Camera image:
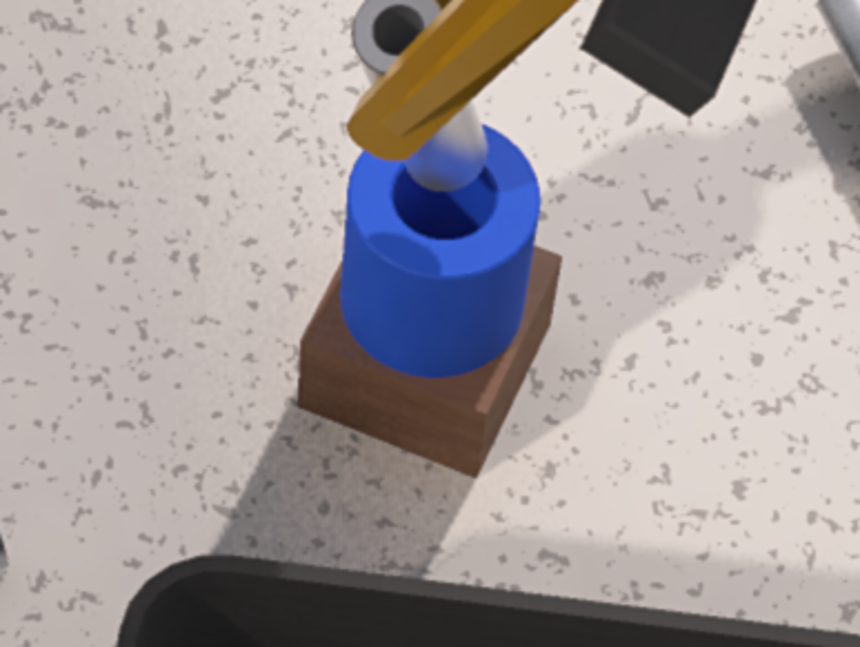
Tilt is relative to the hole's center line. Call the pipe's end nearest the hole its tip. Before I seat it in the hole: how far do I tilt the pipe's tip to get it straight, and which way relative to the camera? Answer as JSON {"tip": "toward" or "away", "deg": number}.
{"tip": "toward", "deg": 18}
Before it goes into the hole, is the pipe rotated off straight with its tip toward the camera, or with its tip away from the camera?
It's rotated with its tip away from the camera.
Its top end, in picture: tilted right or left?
left
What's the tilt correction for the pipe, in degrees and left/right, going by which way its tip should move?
8° left
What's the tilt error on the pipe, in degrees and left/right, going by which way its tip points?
8° right
